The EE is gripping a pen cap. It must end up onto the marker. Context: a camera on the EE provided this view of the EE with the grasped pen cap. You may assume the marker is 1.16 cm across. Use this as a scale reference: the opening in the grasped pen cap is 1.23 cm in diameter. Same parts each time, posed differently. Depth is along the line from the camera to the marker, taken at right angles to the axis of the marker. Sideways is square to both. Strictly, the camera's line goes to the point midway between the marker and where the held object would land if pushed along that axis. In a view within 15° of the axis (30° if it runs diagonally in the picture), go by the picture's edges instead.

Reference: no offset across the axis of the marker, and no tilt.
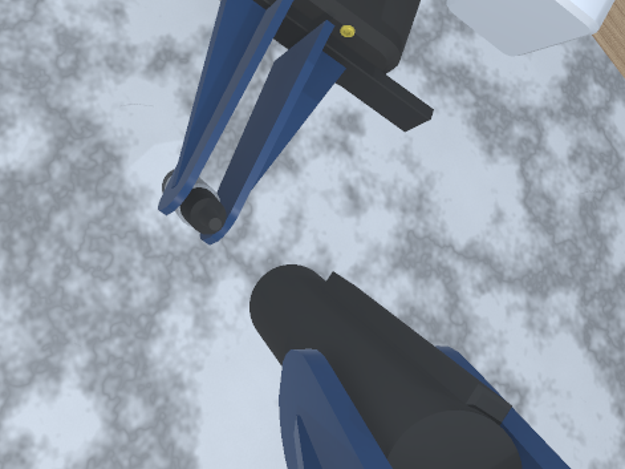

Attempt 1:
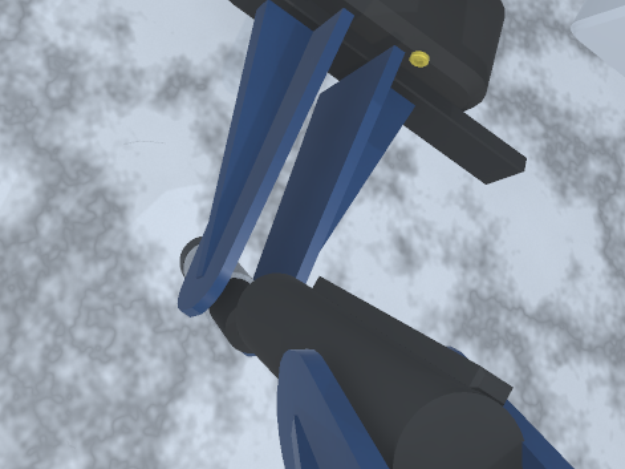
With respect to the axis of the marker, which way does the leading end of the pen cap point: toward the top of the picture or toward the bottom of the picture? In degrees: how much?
Down, 3 deg

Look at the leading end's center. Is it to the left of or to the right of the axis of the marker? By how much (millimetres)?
Left, 0.3 mm

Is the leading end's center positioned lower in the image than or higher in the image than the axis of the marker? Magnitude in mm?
Higher, 9.1 mm

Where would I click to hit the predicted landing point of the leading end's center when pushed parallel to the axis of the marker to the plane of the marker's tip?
[262, 299]

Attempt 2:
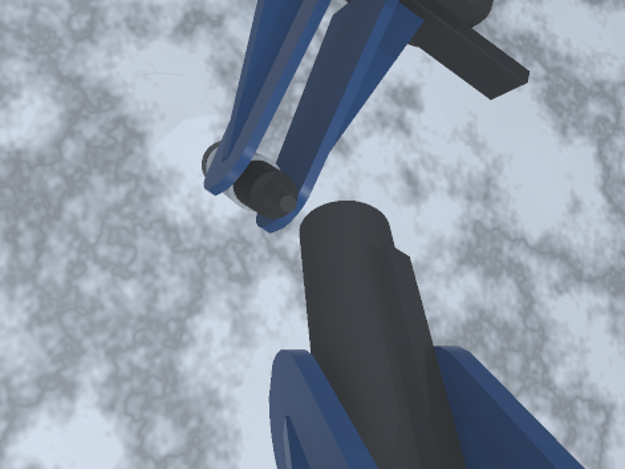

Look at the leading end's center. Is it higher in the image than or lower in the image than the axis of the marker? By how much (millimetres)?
Higher, 1.0 mm

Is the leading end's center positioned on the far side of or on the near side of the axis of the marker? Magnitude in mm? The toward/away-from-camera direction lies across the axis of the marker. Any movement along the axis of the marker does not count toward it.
Far side, 1.5 mm

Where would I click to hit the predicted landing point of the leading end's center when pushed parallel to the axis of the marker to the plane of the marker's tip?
[297, 203]

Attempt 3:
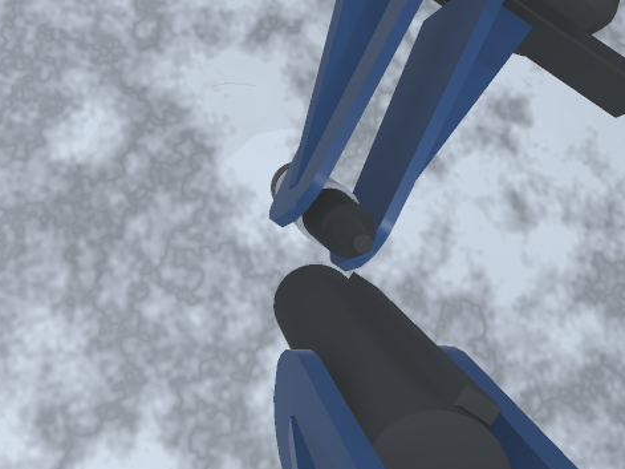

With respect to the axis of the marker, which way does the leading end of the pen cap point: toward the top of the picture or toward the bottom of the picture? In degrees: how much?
0 deg

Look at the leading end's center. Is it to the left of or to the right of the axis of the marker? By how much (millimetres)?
Left, 8.5 mm

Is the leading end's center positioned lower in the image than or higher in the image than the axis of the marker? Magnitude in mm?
Lower, 10.8 mm

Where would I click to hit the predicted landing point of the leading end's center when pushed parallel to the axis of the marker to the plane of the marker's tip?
[314, 303]

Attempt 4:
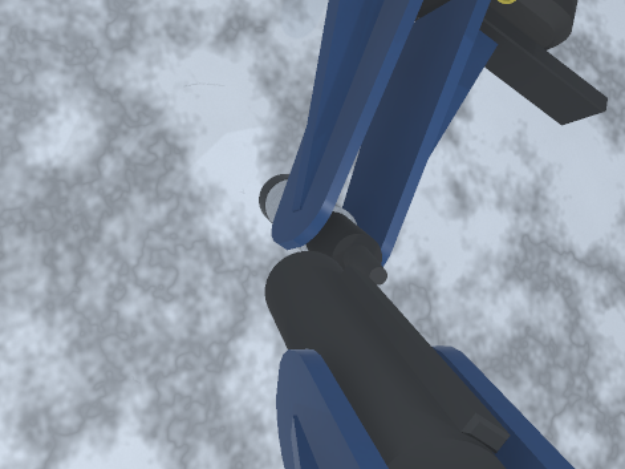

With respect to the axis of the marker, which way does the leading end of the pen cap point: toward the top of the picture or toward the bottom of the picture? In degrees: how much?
Up, 2 deg

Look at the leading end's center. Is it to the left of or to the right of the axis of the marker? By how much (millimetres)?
Left, 16.2 mm

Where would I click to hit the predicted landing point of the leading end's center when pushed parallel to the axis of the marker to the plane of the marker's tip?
[294, 276]
